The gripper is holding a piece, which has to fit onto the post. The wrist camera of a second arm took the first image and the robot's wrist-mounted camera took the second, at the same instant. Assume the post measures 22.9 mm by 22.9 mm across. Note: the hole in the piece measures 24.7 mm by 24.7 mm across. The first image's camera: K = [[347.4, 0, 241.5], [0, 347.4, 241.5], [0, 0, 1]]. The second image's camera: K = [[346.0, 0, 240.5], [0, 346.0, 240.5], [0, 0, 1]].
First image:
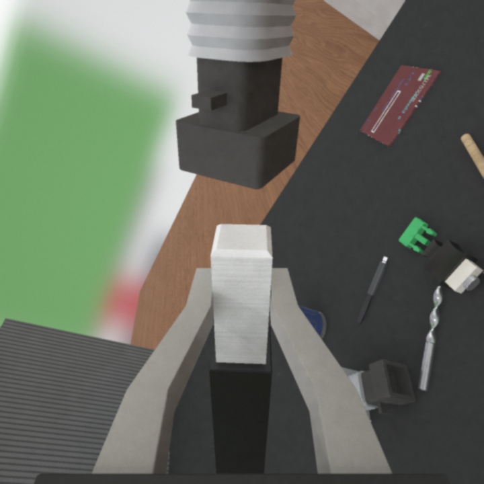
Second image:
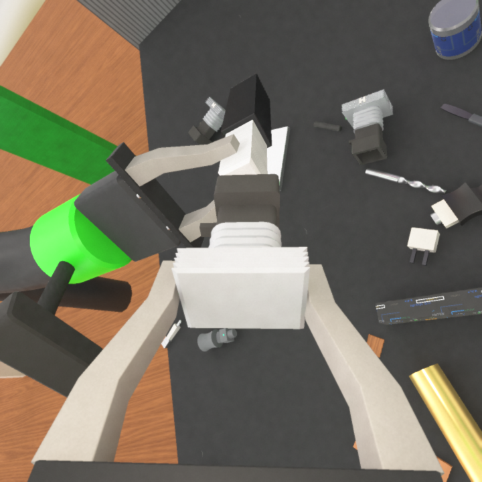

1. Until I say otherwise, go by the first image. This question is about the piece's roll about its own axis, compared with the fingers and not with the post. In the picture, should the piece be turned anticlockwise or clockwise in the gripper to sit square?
clockwise
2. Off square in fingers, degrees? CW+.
-4°
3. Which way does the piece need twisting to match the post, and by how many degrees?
Counterclockwise, 26°
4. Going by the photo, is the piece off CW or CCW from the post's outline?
It's off 26° CW.
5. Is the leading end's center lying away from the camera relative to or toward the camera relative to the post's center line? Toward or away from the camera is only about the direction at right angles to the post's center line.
Away
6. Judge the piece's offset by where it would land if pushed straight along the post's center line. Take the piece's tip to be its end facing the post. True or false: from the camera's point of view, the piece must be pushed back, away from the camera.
False
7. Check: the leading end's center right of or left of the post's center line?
Left
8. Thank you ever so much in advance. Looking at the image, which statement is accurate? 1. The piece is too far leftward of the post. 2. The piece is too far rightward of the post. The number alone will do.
1
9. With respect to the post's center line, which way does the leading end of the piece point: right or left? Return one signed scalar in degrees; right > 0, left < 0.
-1
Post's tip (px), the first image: (242, 236)
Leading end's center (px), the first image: (239, 164)
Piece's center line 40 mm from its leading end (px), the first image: (242, 38)
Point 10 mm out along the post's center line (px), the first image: (242, 213)
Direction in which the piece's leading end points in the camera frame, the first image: [-0.03, 0.83, 0.56]
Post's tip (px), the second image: (243, 181)
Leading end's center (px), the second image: (249, 199)
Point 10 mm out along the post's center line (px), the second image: (242, 189)
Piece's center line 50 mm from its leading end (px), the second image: (244, 264)
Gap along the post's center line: 27.3 mm
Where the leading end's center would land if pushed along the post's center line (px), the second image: (250, 175)
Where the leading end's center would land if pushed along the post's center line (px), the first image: (239, 228)
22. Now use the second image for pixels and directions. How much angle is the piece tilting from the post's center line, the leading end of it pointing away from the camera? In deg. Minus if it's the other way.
-2
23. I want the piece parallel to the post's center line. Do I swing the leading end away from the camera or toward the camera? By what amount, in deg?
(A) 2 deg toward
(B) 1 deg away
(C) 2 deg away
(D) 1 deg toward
C
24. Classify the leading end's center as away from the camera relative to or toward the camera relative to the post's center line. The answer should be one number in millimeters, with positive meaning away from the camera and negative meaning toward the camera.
-4.6
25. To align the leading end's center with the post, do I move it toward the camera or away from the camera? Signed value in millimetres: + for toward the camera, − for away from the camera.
-4.6
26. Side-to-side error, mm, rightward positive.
4.1 mm
